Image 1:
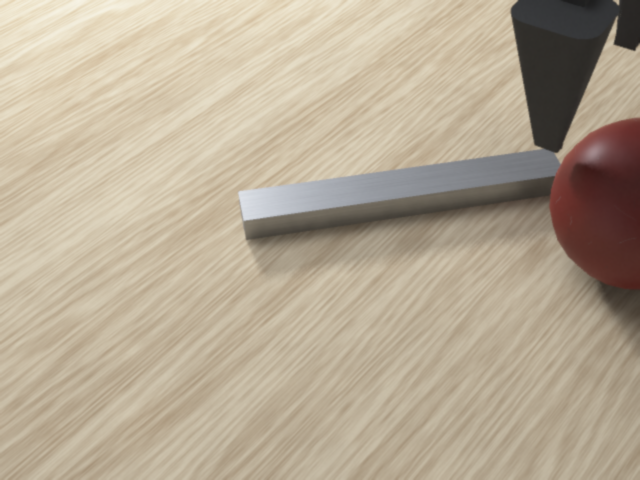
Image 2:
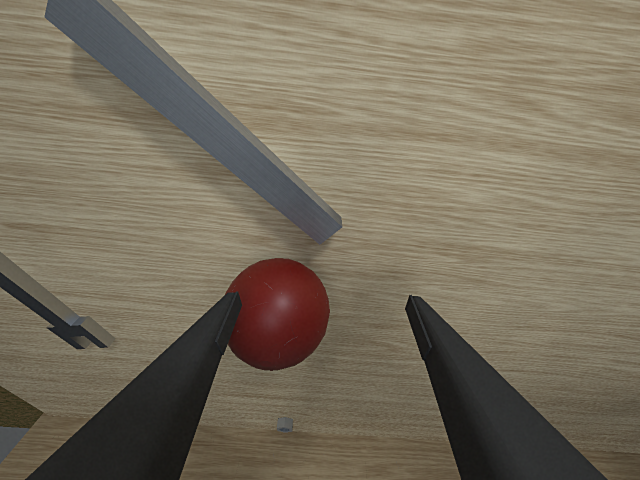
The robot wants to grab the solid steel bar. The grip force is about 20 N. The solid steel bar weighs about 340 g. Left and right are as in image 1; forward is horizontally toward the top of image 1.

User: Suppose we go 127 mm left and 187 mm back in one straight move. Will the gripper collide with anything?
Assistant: No.
